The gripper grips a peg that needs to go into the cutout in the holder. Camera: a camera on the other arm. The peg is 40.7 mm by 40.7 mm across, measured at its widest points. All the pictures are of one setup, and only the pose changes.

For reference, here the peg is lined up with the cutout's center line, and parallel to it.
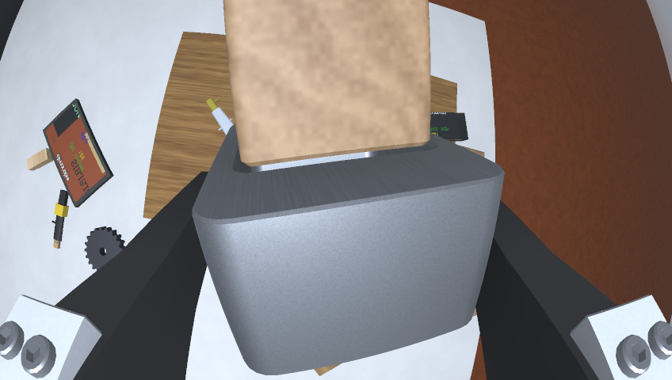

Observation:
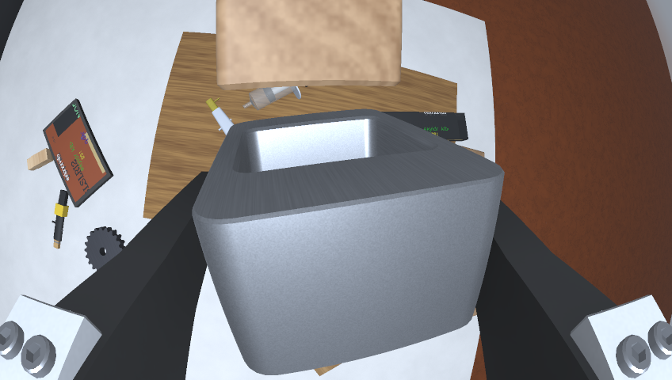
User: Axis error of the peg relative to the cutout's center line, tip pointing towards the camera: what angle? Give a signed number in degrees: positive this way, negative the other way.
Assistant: 1.5
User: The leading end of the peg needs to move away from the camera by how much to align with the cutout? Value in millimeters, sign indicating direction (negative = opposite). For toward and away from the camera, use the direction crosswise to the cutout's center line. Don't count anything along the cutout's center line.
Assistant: -4.6
